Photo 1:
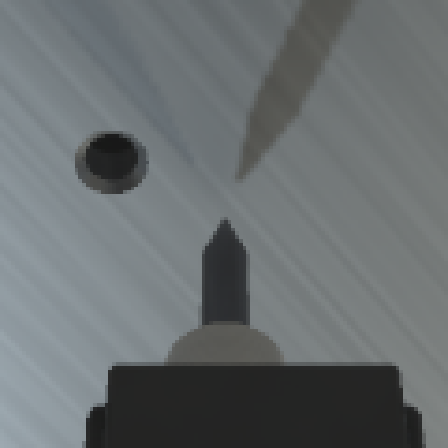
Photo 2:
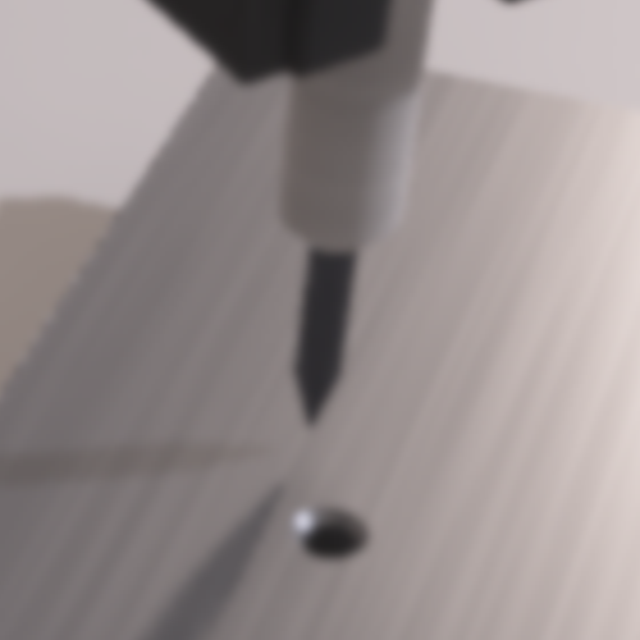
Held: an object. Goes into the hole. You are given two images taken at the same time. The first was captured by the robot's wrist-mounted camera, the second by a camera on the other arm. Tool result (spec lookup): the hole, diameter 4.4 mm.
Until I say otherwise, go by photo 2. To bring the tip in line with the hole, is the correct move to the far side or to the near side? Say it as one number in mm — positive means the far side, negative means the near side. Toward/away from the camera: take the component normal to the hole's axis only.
-10.1
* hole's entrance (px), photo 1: (111, 162)
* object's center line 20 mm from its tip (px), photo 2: (336, 227)
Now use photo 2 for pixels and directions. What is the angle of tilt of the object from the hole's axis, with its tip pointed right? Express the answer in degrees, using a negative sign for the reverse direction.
-1
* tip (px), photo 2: (310, 425)
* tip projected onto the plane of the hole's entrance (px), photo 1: (223, 206)
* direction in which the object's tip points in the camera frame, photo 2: [0.03, 0.69, 0.72]
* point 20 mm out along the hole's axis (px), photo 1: (111, 297)
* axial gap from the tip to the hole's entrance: 2.3 mm
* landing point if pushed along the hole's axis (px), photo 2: (308, 447)
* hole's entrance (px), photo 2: (329, 533)
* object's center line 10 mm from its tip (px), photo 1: (225, 287)
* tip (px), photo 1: (224, 221)
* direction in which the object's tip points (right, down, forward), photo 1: [0.00, -0.64, 0.77]
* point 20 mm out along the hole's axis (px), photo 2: (352, 330)
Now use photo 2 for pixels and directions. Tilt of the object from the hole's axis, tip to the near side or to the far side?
far side
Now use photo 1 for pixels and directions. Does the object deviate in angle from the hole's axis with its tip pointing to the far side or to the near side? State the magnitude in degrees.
0°
